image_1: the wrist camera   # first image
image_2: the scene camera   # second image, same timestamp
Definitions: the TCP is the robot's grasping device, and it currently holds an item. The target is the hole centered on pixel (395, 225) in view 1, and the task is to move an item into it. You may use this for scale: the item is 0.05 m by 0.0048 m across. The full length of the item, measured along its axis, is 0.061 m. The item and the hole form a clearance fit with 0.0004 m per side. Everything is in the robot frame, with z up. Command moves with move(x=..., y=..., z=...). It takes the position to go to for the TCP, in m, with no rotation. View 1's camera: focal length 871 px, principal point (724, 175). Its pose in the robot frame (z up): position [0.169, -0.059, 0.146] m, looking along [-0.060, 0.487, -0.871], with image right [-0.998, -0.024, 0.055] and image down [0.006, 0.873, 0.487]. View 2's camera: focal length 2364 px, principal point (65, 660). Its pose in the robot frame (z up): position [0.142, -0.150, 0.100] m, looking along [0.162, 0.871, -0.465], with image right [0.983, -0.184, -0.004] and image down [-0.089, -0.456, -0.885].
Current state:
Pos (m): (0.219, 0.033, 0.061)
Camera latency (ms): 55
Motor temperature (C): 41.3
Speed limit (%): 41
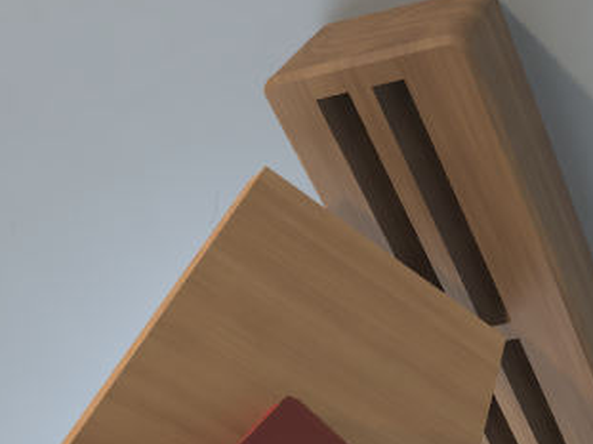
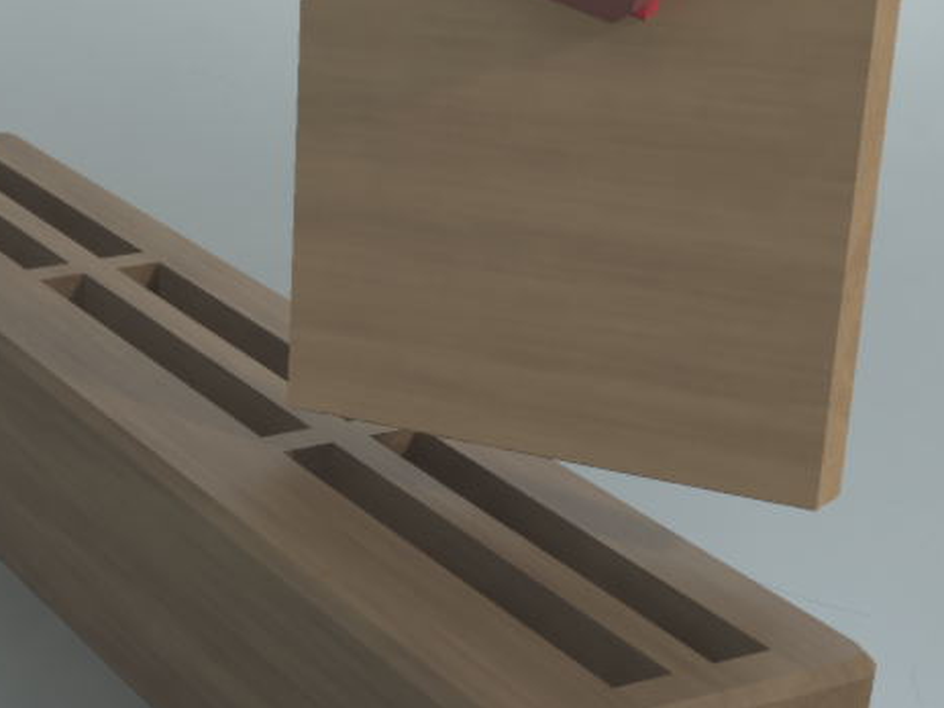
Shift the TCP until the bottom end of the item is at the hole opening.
move(x=0.218, y=0.029, z=0.055)

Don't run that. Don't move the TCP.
move(x=0.219, y=0.033, z=0.061)
